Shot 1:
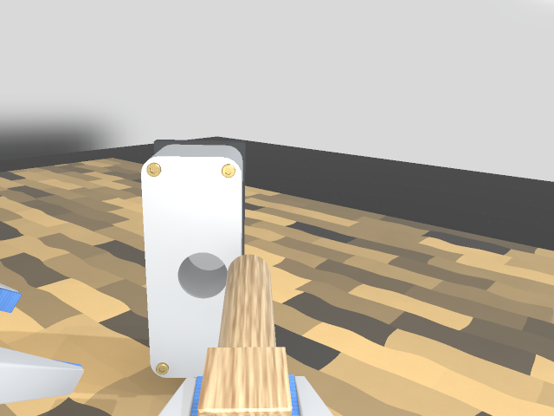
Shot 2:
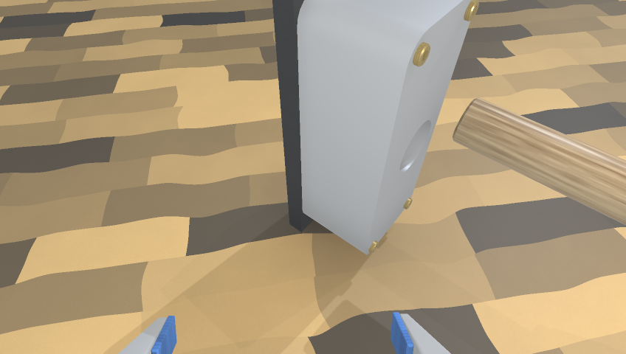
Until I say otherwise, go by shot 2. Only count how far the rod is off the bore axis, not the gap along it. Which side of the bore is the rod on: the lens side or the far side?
the far side
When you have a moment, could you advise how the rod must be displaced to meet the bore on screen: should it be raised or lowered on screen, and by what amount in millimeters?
Lowered, 16.8 mm
